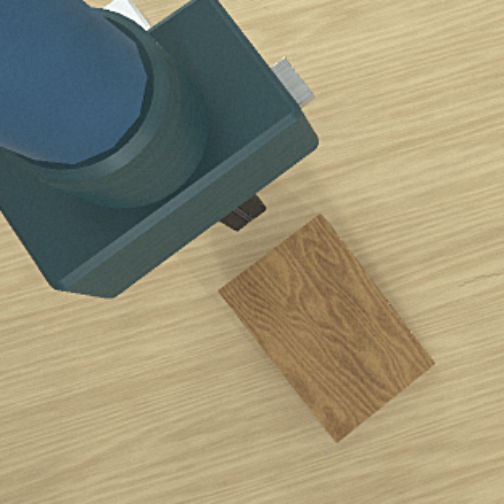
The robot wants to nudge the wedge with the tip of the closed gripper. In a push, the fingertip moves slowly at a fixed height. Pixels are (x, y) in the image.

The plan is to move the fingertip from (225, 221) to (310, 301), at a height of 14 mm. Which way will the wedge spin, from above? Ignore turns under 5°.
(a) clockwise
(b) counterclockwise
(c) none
c
